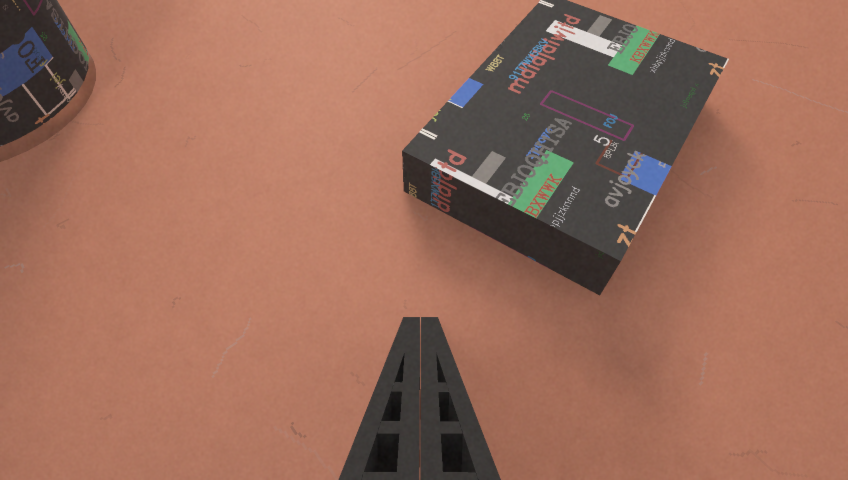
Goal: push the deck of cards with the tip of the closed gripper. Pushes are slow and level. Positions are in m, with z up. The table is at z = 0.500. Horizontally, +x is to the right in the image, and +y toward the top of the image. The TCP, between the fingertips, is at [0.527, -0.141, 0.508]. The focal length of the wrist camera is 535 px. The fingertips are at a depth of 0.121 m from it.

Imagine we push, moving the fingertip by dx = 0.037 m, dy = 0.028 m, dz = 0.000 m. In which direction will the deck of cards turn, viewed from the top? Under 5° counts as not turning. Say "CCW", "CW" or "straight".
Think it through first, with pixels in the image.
The push goes from [420, 334] to [566, 232].
In the image, it goes mostly right.
The center of mass is at [569, 123].
The push's line passes below the center of mass.
Pushing right, below the center of mass, turns it counterclockwise.
Answer: CCW

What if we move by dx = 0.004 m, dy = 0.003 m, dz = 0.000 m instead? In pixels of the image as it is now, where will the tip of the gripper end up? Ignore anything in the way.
[439, 321]

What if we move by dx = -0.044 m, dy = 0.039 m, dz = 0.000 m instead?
[256, 195]

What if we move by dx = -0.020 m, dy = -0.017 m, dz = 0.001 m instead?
[322, 406]

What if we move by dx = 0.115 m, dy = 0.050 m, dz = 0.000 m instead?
[832, 167]

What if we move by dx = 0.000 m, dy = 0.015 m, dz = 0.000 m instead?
[420, 277]

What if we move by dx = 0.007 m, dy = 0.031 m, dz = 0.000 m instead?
[449, 221]
